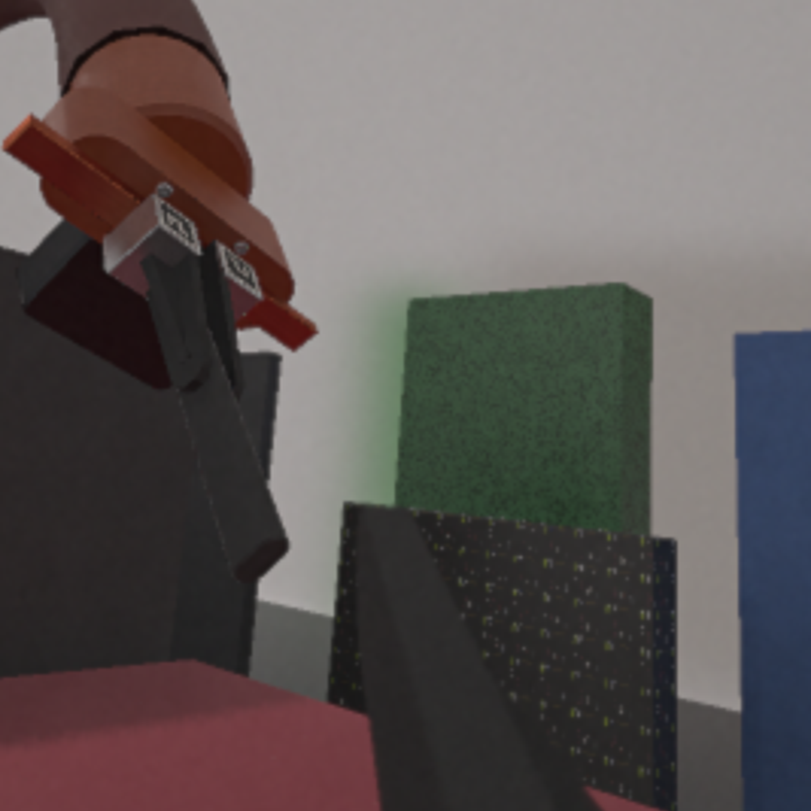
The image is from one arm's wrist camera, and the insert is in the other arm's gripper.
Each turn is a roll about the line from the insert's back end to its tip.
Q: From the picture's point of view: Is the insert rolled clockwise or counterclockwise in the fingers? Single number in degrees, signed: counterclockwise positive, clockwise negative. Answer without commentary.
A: +2.3
